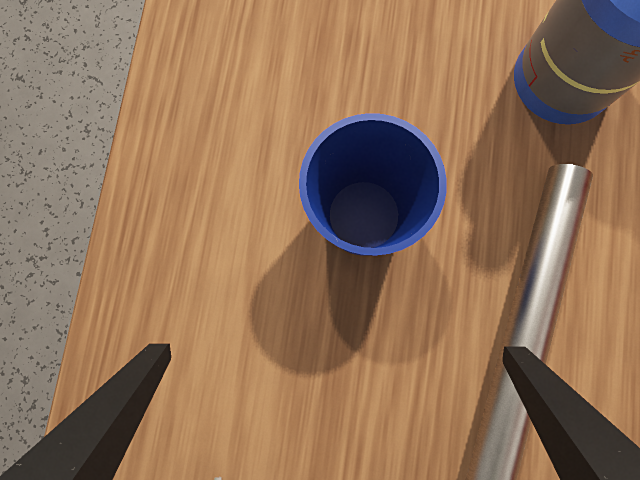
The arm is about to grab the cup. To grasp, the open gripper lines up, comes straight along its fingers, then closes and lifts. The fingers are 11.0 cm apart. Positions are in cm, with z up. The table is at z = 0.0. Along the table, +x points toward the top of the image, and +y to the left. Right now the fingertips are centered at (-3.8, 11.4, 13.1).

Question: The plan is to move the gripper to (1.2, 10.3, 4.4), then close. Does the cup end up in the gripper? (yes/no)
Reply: no

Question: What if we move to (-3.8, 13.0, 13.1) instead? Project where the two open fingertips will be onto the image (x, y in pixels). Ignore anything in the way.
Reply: (123, 351) and (454, 354)

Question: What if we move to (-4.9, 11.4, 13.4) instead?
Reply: (167, 386) and (510, 390)
